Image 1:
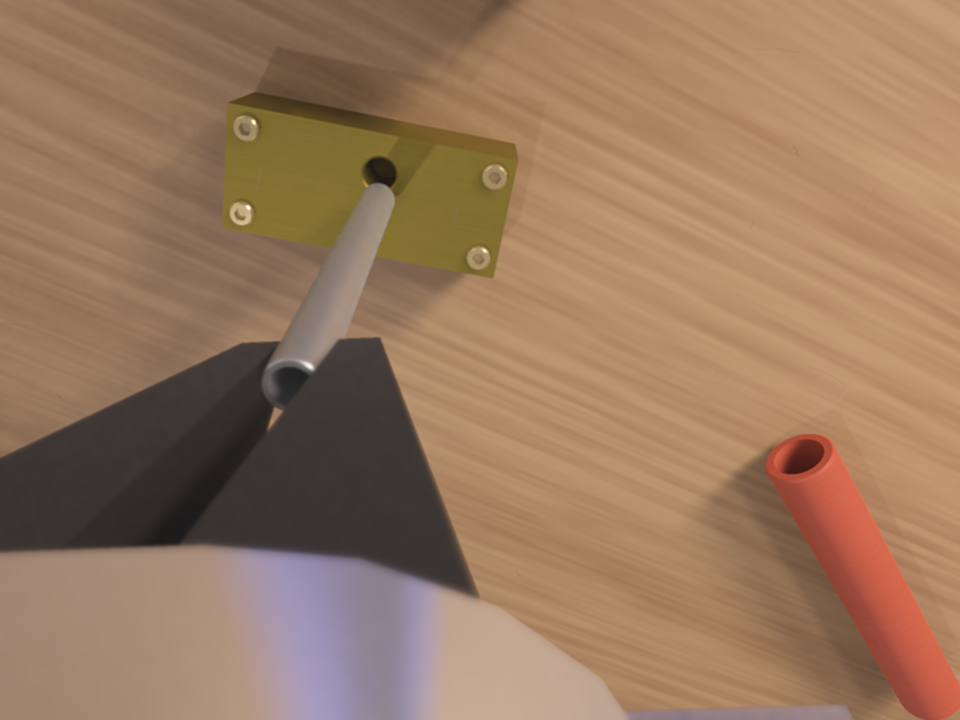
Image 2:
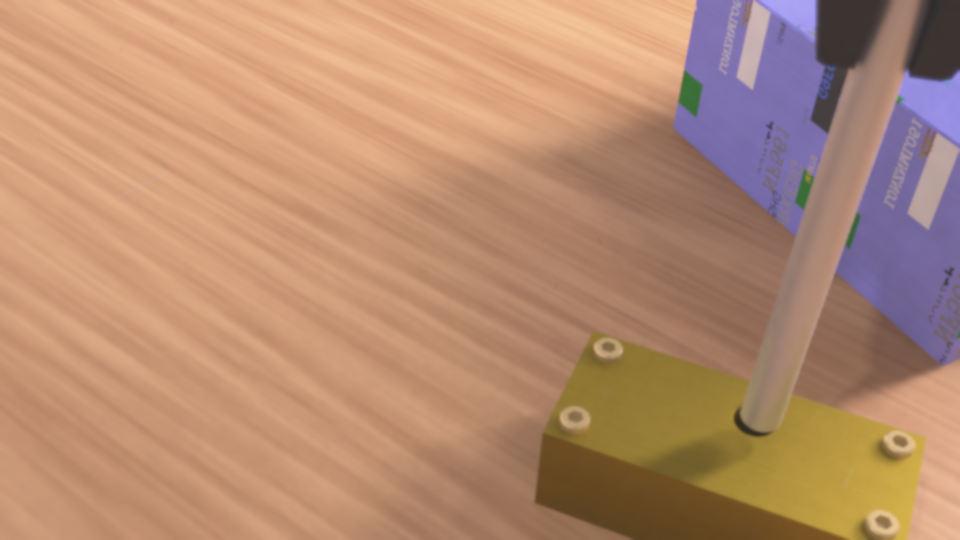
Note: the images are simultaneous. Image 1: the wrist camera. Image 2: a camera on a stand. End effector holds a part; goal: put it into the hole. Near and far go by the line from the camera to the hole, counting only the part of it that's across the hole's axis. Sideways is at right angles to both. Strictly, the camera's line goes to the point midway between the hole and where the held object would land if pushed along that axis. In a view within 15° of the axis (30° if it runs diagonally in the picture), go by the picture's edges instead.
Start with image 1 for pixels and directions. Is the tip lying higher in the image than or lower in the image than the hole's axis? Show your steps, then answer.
Tip at [378, 199], hole at [379, 174]
Gap along the axis ≈ 7.1 mm
Pushed straight in, it lands at [381, 193]
Its miss has a component of 18.9 px down in the image
Scale that way ≈ 3.67 px/mm
Offset = 18.9 / 3.67 = 5.1 mm
So: lower
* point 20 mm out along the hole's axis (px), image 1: [368, 191]
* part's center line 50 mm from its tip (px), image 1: [350, 259]
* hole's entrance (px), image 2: [754, 419]
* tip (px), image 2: [760, 416]
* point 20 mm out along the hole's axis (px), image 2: [772, 358]
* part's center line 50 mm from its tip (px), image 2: [818, 244]
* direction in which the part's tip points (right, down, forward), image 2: [-0.06, 0.73, 0.69]
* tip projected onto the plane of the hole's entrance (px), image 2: [754, 437]
